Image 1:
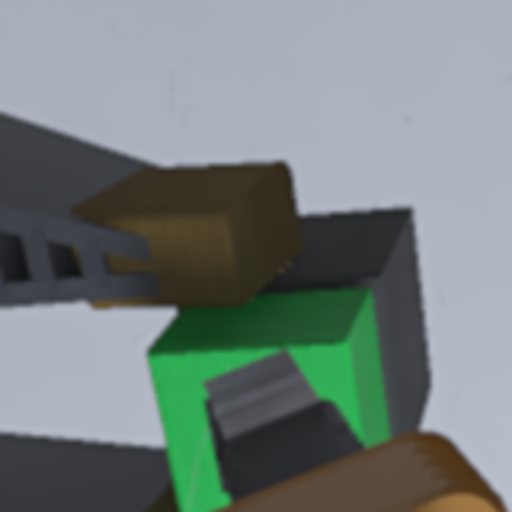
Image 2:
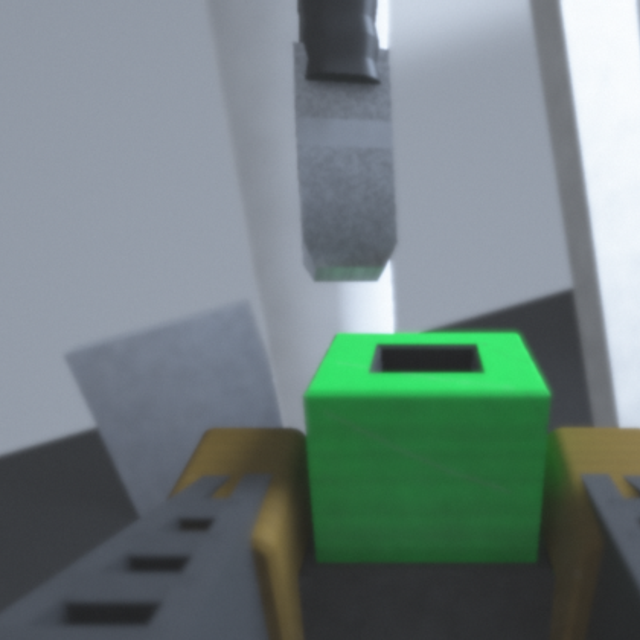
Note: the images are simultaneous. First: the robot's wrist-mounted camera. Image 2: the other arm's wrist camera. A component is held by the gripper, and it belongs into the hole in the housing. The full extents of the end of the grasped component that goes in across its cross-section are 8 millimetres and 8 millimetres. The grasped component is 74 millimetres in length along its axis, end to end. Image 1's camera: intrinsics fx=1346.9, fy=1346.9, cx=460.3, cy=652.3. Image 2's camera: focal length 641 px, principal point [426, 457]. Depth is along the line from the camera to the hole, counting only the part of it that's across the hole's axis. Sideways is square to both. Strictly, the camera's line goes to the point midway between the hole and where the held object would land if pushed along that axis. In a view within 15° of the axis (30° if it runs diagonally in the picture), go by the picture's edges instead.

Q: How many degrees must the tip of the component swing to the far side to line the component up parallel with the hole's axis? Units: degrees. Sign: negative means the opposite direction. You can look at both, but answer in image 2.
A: 21

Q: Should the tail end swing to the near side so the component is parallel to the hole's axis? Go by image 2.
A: yes
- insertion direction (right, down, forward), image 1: [0.08, -0.53, 0.85]
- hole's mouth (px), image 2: [426, 357]

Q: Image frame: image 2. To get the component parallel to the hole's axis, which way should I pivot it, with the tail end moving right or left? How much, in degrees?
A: 1 degree right
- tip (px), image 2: [348, 275]
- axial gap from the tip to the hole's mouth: 7.1 mm
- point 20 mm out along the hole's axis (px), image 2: [426, 113]
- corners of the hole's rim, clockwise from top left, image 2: [380, 344], [472, 344], [479, 371], [373, 371]
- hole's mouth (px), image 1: [262, 443]
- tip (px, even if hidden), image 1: [258, 399]
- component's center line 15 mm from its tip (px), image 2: [340, 106]
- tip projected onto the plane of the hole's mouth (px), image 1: [273, 372]

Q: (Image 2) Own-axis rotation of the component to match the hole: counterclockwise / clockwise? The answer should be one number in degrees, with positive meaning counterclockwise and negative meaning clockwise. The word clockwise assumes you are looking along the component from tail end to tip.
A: -12

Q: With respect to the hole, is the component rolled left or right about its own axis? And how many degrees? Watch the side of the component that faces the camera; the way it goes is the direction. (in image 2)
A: 12 degrees right

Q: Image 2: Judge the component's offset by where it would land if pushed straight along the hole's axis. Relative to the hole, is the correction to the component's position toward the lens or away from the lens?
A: Toward the lens

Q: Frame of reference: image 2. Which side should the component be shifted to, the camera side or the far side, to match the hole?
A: The camera side, 2.8 mm.
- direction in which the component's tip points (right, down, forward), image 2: [0.04, 1.00, 0.07]
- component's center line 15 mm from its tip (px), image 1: [285, 452]
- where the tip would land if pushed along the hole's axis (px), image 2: [352, 350]
